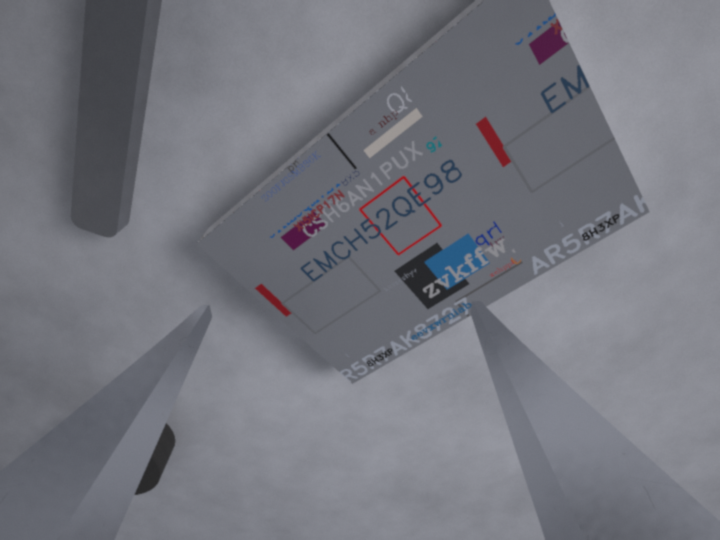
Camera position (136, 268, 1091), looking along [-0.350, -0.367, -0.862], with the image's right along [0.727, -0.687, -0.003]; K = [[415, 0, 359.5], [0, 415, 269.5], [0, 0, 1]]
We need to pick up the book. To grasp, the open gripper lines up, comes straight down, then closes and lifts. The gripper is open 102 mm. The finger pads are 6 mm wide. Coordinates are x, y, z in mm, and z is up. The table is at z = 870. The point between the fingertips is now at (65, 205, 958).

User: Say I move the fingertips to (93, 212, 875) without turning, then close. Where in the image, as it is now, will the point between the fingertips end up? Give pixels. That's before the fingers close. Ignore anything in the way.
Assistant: (374, 179)

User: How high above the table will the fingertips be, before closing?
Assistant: 5 mm

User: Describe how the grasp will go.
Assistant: A finger hits the book on the way in.
